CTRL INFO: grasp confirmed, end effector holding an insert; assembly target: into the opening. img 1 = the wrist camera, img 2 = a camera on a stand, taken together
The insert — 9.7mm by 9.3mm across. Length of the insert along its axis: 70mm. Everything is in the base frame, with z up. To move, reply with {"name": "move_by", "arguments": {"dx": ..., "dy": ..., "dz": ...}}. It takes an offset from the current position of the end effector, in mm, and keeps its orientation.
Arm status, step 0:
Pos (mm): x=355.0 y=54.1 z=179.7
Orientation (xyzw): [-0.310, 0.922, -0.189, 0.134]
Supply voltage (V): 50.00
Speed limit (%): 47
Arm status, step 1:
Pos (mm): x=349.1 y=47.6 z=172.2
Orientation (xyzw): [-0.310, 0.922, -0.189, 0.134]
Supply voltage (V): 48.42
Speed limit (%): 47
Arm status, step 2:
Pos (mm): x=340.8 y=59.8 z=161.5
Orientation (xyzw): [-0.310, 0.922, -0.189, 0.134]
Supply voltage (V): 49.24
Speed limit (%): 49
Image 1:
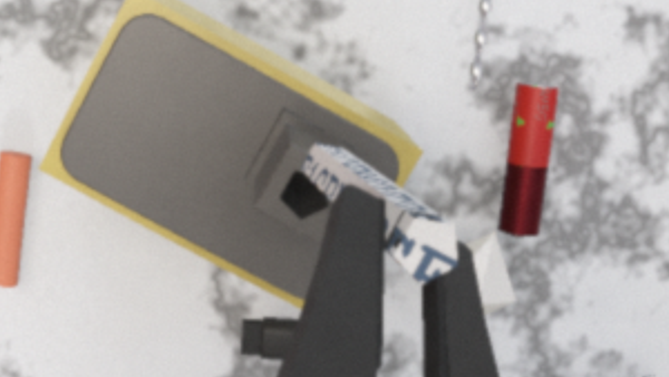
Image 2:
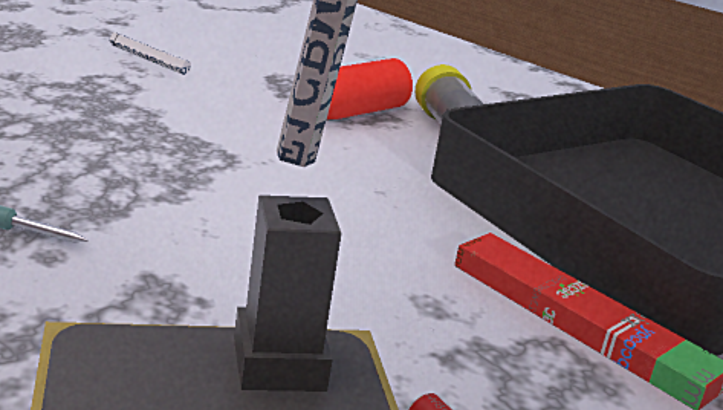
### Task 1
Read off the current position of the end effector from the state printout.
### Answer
x=340.8 y=59.8 z=161.5

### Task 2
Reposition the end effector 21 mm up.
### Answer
{"name": "move_by", "arguments": {"dx": 0.0, "dy": 0.0, "dz": 21.0}}
